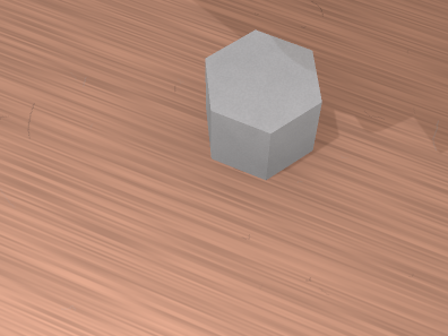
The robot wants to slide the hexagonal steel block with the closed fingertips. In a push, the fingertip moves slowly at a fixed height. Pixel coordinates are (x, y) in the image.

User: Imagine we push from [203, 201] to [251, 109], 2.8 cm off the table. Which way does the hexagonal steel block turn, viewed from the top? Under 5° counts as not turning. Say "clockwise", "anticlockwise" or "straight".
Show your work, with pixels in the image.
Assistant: In the image, it goes mostly up.
The center of mass is at [260, 105]. Projected to the push's height, it's at [261, 91].
The push's line passes through the center of mass.
Pushing up, through the center of mass, slides it with almost no turn.
Answer: straight
